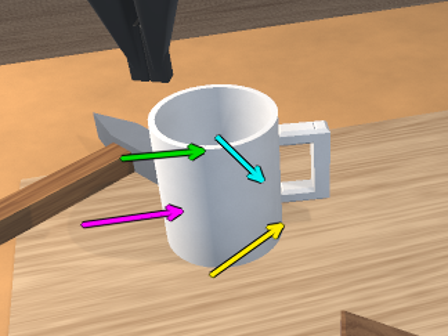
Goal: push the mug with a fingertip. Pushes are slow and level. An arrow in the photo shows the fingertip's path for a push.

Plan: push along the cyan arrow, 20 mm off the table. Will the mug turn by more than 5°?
Yes.
